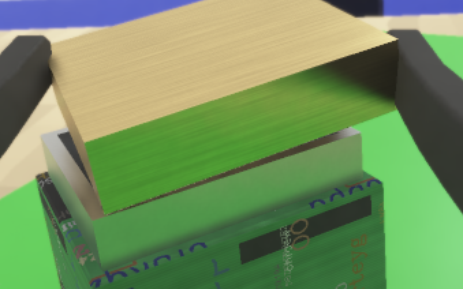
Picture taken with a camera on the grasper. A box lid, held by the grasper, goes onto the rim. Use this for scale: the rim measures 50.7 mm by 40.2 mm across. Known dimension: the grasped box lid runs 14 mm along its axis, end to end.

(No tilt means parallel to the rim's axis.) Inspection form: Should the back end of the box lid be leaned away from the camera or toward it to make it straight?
The back end should be leaned 7° away from the camera.
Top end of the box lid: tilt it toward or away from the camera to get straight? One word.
away
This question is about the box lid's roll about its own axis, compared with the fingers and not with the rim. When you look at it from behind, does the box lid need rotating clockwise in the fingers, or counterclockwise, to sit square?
clockwise
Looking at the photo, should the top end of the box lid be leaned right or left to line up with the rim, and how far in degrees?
Right, 3°
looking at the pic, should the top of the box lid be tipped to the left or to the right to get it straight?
right
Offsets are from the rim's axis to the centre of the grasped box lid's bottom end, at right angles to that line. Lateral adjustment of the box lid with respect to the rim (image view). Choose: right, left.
Left
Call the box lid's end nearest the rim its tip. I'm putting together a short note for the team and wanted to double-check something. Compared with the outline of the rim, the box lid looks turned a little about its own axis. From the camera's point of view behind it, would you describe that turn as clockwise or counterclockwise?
Clockwise
